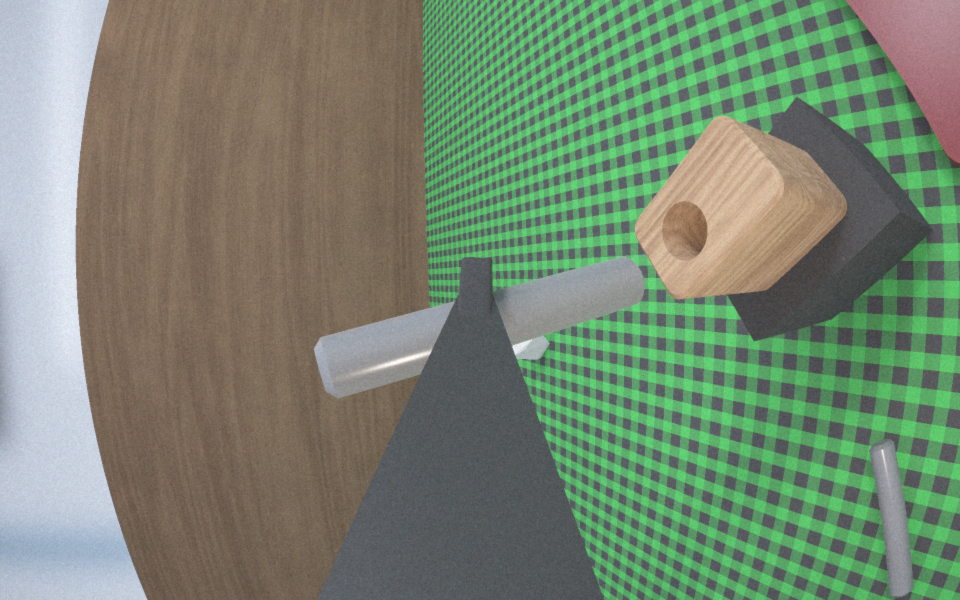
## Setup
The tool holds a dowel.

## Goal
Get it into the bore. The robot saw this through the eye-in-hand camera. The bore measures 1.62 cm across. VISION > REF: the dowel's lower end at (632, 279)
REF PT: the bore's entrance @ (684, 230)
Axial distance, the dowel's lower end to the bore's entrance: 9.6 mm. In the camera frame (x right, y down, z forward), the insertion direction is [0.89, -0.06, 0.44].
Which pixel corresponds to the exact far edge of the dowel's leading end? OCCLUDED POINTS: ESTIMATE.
(622, 278)
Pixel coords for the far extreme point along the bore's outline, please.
(662, 231)
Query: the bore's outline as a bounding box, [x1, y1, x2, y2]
[662, 201, 707, 260]
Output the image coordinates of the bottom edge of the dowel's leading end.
(635, 296)
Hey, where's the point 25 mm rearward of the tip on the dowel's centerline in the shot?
(557, 302)
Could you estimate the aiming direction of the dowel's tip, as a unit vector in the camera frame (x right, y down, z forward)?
[0.91, -0.25, 0.33]
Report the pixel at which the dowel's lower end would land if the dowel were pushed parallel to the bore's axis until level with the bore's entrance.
(655, 278)
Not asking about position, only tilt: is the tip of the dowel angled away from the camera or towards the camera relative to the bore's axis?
Towards
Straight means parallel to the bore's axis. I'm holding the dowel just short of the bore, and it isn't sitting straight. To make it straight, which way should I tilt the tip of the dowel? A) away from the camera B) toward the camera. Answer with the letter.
A
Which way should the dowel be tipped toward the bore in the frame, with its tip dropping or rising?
dropping
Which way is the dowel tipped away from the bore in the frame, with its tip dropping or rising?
rising
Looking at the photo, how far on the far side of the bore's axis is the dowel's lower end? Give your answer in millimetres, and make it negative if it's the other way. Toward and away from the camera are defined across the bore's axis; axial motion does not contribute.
10.8
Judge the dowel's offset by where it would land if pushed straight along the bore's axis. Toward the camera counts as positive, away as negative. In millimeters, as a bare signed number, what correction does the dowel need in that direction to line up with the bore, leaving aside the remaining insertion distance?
10.8
